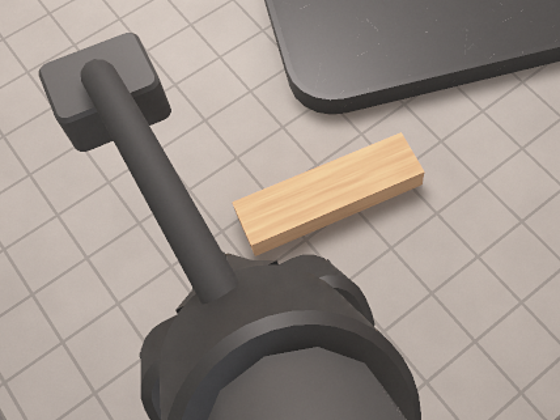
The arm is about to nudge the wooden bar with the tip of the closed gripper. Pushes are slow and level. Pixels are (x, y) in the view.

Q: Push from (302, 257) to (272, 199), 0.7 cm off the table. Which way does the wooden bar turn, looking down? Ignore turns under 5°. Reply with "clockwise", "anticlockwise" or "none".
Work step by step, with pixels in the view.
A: In the view, it goes mostly up.
The center of mass is at (329, 193).
The push's line passes left of the center of mass.
Pushing up, left of the center of mass, turns it clockwise.
Answer: clockwise
